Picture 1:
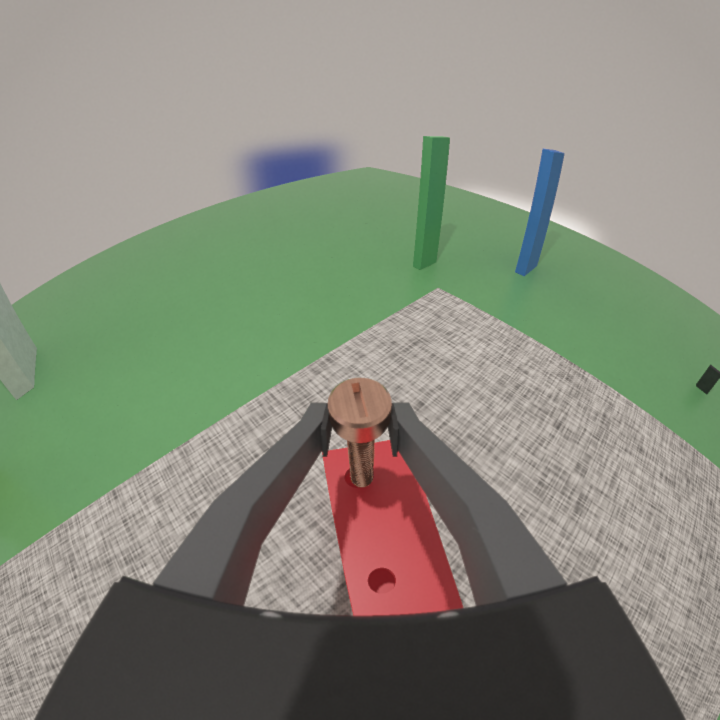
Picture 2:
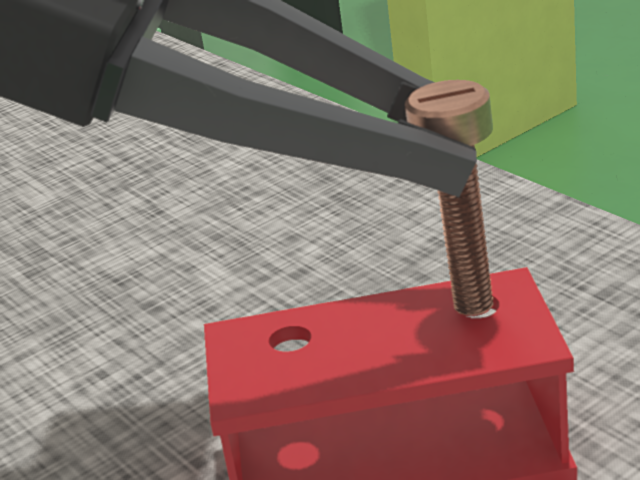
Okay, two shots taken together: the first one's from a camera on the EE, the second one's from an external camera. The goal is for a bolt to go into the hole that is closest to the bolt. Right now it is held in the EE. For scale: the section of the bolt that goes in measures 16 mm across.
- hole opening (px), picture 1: (356, 476)
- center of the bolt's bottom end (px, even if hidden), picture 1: (362, 477)
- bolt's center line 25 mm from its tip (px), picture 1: (361, 461)
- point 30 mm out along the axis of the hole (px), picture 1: (356, 456)
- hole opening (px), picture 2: (477, 305)
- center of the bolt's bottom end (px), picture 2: (473, 306)
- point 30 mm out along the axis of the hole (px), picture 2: (472, 240)
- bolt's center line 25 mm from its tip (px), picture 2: (466, 251)
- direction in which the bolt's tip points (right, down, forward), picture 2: [0.17, 0.86, 0.49]
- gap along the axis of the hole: 2 mm
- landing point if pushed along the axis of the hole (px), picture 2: (474, 310)
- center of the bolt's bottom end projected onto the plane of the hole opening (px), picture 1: (362, 478)
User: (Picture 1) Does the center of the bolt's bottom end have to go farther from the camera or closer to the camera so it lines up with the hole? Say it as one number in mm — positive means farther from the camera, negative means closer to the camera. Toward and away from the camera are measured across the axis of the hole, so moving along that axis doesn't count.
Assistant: 2
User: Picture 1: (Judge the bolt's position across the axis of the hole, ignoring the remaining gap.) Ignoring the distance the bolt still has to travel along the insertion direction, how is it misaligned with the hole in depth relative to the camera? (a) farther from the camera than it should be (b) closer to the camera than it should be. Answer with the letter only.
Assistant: b
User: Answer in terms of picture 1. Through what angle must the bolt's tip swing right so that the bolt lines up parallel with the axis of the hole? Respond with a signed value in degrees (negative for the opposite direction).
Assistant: -1
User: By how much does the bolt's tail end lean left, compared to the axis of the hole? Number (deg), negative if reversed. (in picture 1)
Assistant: 1
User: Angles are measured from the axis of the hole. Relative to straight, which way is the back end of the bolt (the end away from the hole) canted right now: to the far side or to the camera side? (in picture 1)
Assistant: Camera side
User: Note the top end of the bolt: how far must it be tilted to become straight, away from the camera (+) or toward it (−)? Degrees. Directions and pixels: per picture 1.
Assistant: 2°
